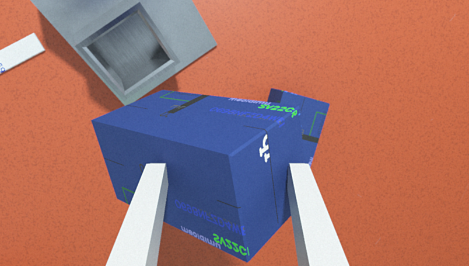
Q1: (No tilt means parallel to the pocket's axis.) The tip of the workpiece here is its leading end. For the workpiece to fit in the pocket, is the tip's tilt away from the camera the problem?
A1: Yes

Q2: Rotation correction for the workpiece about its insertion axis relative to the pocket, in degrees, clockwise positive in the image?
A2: -26

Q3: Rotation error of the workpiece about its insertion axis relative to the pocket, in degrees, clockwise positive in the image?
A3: +26

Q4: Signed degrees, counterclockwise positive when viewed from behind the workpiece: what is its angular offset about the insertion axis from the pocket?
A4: -26

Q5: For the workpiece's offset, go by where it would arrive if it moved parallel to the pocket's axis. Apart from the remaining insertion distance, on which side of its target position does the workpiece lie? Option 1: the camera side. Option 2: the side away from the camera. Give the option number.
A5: 2

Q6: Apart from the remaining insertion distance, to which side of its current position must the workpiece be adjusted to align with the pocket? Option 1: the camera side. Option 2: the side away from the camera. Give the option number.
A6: 1

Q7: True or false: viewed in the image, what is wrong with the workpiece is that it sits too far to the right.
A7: False

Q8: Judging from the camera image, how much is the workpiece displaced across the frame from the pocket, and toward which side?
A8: 12.7 mm toward the left

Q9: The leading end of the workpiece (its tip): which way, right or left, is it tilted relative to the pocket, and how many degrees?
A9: Left, 31°

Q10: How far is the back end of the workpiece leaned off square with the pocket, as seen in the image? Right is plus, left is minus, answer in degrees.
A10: 31°
